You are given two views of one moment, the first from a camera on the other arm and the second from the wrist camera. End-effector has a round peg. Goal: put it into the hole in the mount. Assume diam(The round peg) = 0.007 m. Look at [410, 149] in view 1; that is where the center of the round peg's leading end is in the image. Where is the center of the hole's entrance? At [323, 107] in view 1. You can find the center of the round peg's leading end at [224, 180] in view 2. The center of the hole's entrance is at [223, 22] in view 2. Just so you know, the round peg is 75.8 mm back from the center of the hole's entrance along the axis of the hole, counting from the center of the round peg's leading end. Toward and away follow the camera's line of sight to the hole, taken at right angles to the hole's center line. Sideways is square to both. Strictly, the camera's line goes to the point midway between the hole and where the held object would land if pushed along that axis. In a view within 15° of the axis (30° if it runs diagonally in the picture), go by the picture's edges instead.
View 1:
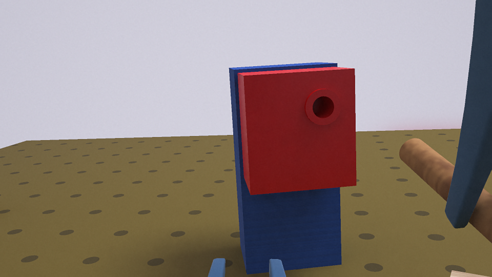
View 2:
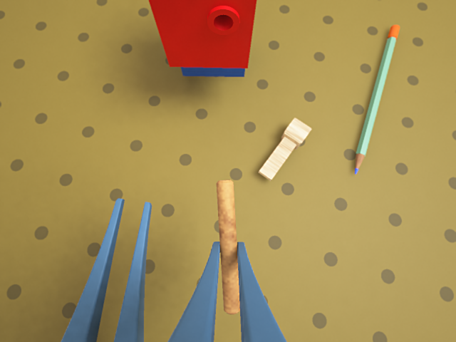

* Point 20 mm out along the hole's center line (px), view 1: [337, 113]
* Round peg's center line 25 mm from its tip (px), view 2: [228, 241]
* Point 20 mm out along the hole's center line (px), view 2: [222, 59]
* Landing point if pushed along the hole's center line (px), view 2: [227, 27]
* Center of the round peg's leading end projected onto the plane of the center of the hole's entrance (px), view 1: [327, 112]
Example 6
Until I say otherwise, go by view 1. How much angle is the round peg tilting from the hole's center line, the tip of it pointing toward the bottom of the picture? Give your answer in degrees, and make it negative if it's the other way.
-11
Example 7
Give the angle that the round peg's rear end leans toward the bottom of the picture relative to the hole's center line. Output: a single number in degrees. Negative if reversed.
+11
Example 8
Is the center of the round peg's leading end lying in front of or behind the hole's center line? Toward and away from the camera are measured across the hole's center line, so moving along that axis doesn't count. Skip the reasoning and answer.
Behind
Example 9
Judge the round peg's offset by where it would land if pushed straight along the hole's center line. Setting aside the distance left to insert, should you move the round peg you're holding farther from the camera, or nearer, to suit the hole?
Nearer
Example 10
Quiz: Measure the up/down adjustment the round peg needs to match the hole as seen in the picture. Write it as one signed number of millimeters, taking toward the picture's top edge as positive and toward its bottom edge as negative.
+1.4 mm
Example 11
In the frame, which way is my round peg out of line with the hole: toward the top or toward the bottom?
bottom
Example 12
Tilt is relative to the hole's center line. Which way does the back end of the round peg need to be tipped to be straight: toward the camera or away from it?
The back end needs to be tipped toward the camera.
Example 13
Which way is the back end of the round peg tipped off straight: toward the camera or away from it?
The back end is tipped away from the camera.
